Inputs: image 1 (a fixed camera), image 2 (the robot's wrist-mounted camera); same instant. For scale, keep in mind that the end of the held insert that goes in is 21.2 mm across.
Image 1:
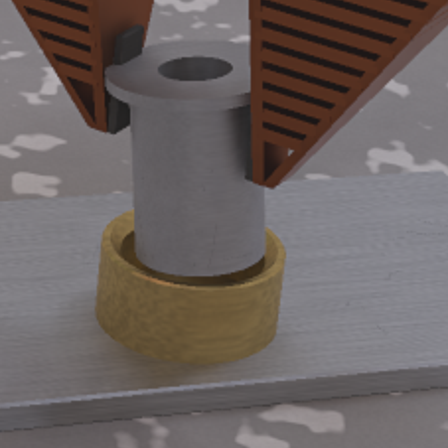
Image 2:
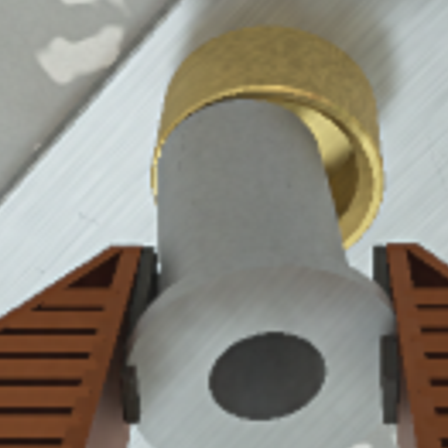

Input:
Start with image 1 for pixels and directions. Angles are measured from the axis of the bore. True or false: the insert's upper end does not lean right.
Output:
true
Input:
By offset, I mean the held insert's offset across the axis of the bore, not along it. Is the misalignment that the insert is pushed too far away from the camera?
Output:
No
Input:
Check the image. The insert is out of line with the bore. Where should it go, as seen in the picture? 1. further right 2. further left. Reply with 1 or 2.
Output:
2
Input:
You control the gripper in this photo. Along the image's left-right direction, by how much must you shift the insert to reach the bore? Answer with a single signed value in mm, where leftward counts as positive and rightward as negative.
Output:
+1.2 mm
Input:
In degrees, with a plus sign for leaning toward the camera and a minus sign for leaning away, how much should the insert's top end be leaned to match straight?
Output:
+4°
